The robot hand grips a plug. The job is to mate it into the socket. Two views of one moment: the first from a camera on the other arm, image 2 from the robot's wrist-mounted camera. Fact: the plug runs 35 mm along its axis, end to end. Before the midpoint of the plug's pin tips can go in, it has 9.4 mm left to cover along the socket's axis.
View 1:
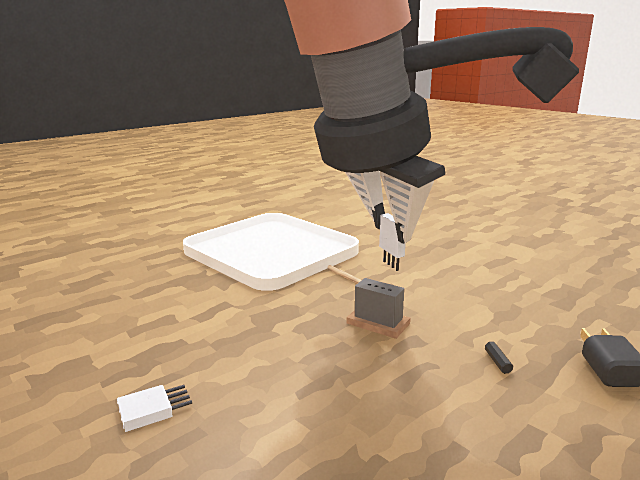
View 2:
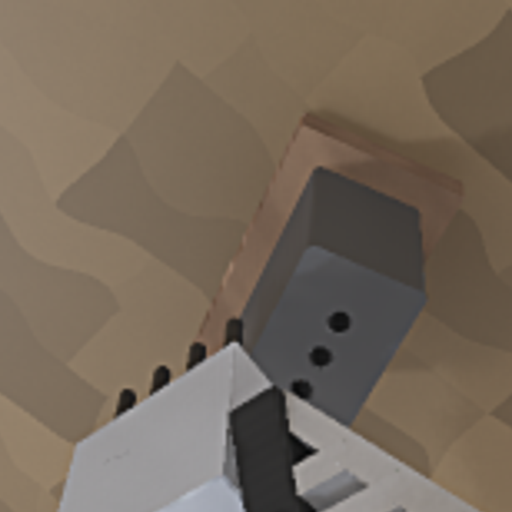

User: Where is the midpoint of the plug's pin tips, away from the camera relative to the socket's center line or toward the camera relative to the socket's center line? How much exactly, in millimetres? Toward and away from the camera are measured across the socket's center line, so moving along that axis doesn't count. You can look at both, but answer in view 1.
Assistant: away, 14.3 mm
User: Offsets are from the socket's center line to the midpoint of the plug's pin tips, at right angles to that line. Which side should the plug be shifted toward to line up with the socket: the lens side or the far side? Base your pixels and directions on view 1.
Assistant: the lens side
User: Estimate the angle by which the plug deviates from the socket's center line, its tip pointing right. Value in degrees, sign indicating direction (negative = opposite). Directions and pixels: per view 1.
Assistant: -1
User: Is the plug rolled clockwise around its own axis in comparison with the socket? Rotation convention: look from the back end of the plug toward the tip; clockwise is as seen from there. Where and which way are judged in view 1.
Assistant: yes
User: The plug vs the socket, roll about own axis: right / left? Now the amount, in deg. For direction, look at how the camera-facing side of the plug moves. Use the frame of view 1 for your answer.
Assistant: left, 29 deg
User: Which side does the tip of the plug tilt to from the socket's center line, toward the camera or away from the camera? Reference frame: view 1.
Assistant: away
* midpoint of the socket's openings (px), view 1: (379, 287)
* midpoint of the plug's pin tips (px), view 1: (390, 266)
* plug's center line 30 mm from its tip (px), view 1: (393, 225)
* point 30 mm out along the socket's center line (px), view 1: (381, 245)
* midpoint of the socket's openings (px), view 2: (310, 374)
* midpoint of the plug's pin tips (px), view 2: (179, 362)
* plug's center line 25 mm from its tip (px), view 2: (158, 490)
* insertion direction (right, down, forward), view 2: [0.15, -0.61, 0.78]
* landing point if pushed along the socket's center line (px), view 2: (189, 321)
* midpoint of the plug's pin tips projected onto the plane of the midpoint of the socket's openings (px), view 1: (390, 278)
